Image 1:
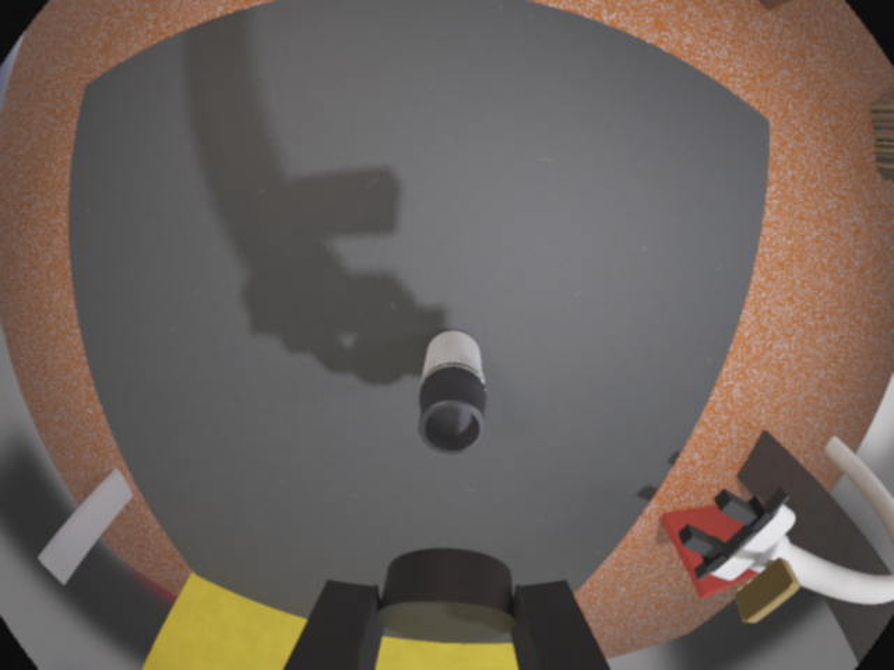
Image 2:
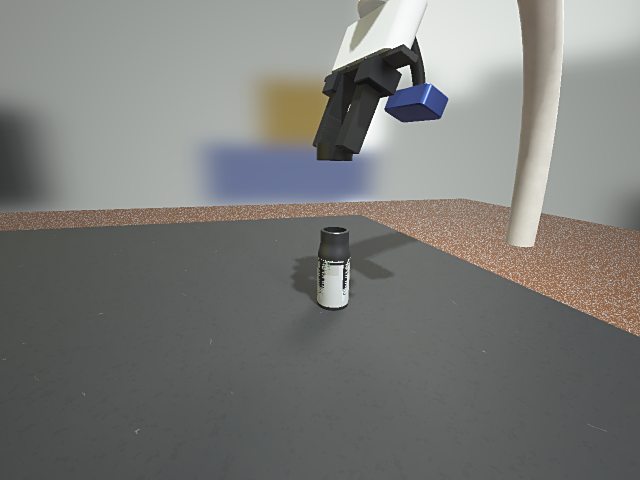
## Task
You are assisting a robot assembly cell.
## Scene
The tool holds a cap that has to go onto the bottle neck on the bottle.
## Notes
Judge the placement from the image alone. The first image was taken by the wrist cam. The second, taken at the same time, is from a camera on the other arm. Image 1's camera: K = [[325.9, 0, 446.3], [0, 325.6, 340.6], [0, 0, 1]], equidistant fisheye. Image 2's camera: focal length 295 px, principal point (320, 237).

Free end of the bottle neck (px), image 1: (452, 429)
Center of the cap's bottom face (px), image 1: (449, 578)
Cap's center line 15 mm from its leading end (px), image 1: (446, 621)
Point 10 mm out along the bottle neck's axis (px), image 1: (451, 443)
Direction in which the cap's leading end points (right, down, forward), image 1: [0.06, -0.35, 0.94]
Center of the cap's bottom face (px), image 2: (334, 160)
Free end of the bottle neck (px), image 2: (335, 229)
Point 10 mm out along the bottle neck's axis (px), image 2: (335, 220)
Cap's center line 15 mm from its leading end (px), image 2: (334, 145)
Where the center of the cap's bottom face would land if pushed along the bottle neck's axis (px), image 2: (332, 229)
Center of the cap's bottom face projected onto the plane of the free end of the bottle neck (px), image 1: (452, 435)
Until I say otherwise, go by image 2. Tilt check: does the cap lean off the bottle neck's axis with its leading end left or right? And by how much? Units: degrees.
0°
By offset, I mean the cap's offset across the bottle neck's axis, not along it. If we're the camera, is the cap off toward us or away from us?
toward us
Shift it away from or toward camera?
Away
